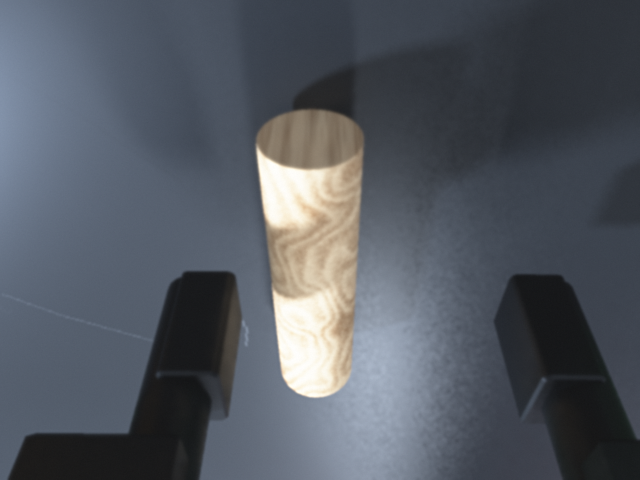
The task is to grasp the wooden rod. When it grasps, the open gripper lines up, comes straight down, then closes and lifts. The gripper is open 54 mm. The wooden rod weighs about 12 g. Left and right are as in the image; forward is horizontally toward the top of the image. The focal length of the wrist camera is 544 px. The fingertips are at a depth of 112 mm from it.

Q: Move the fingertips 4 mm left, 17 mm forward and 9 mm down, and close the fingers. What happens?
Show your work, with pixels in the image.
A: Open fingertips: [215, 204] and [488, 206]
Their height above the table: 9 mm
Way in: clear.
The fingers overlap it by 10 mm from their tips.
Width at the pads: 19 mm
Once gripped, the pads press on it head-on.
Weight: about 12 g
Center of mass: [313, 275], 20 mm horizontally from the middle of where it's gripped
The pads can hold that.
Answer: It's held firmly, and lifts cleanly.
